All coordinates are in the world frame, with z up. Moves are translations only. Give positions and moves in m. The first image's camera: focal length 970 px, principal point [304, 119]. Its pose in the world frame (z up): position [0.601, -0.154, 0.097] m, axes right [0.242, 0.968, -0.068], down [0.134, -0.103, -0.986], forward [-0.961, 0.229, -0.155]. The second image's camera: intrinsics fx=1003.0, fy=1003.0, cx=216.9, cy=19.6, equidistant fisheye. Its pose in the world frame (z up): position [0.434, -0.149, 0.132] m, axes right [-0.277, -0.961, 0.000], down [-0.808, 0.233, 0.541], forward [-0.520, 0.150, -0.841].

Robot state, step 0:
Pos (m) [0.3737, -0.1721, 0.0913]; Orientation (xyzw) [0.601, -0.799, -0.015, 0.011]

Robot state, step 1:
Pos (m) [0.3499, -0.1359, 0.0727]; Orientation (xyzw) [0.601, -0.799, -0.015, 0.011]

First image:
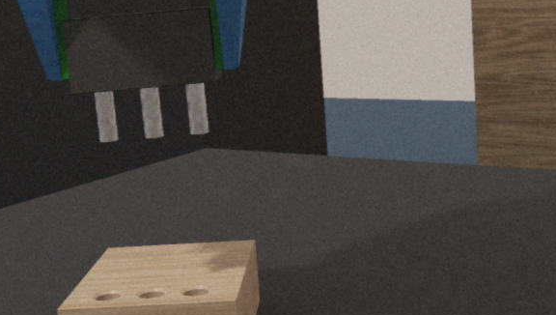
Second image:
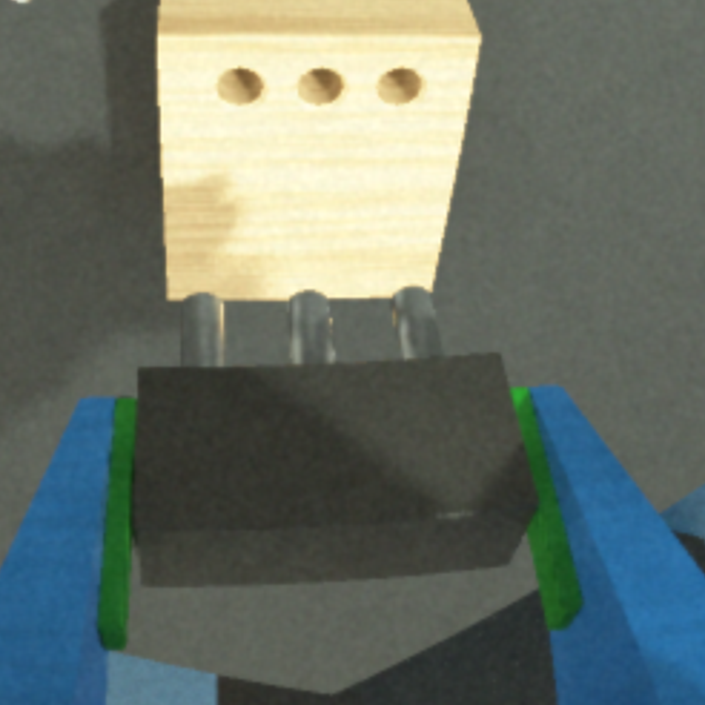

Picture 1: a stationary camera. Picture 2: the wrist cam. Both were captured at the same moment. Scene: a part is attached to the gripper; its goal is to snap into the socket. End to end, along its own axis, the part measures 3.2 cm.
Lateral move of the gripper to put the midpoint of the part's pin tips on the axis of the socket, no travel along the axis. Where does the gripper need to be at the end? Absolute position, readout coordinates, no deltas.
[0.3470, -0.1403, 0.0727]

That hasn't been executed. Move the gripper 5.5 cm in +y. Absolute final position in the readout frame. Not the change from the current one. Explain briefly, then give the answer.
Now at [0.3499, -0.1359, 0.0727]
Move by [0.0000, 0.0550, 0.0000]
x: 0.3499 + 0.0000 = 0.3499
y: -0.1359 + 0.0550 = -0.0809
z: 0.0727 + 0.0000 = 0.0727
Answer: [0.3499, -0.0809, 0.0727]
